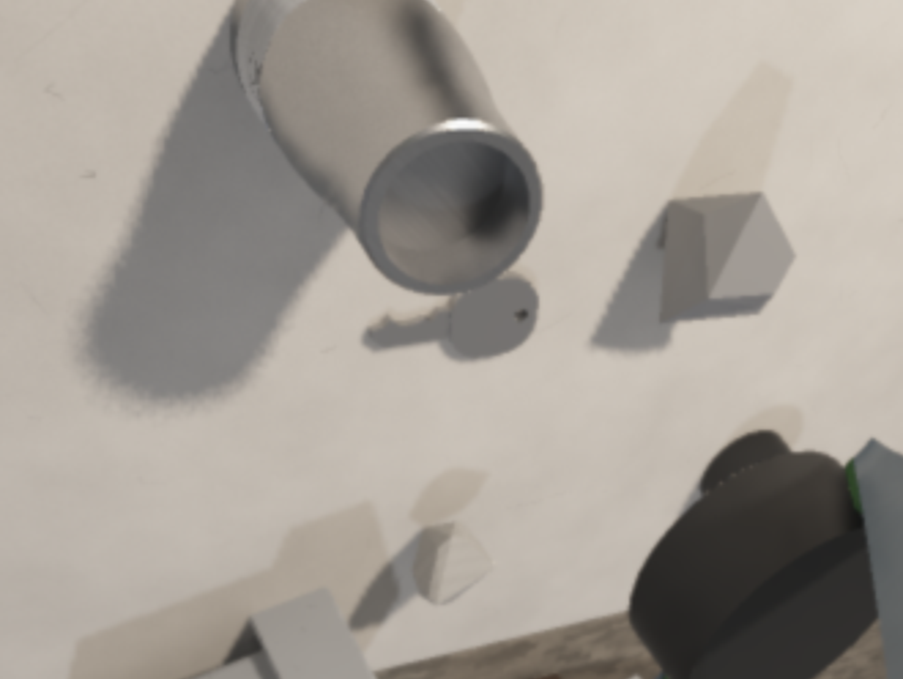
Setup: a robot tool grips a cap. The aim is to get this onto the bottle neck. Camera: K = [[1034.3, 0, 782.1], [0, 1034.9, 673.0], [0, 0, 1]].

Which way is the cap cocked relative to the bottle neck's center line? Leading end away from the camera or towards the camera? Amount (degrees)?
Away, 1°
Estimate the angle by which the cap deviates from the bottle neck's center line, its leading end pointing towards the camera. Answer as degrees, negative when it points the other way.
-1
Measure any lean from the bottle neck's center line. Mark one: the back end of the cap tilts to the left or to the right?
right
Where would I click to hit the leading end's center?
(741, 553)
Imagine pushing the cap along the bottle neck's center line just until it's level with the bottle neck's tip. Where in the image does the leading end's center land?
(476, 186)
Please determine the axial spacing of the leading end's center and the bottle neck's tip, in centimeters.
8.9 cm
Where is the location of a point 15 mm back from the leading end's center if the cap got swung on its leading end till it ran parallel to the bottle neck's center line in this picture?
(796, 630)
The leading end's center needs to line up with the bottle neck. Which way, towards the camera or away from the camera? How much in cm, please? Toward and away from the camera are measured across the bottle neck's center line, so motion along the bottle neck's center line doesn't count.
Away, 0.3 cm
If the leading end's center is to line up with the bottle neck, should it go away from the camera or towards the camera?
Away
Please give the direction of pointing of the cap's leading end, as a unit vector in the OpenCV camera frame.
[-0.58, -0.73, 0.36]
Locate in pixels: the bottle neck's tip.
(457, 216)
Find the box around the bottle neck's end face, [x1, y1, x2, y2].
[364, 127, 541, 295]
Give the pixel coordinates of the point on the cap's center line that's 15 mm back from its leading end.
(801, 626)
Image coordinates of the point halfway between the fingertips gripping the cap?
(777, 581)
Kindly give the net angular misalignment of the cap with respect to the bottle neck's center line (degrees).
3°
